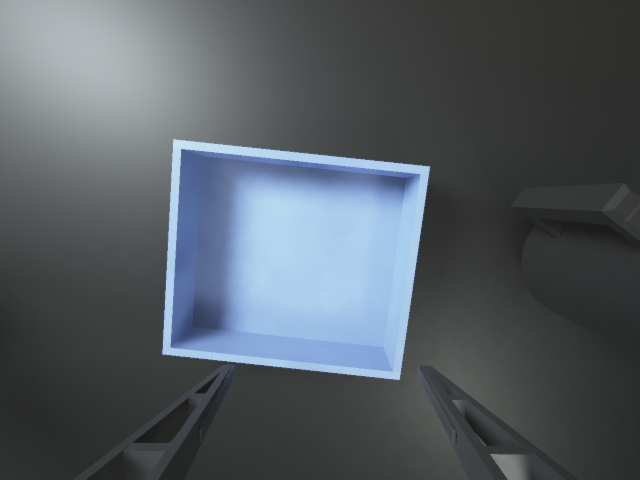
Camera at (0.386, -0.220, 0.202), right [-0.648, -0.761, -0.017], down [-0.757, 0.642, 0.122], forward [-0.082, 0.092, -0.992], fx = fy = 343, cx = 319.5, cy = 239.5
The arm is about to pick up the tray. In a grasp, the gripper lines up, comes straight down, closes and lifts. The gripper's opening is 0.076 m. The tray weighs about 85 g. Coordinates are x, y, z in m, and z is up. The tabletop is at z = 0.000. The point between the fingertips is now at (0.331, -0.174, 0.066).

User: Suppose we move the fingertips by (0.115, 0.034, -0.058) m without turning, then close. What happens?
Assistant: It's held firmly, and lifts cleanly.

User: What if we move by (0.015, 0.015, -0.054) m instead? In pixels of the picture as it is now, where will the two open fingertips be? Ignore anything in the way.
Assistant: (223, 319) and (355, 319)

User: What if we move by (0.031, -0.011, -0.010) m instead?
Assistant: (213, 292) and (387, 292)
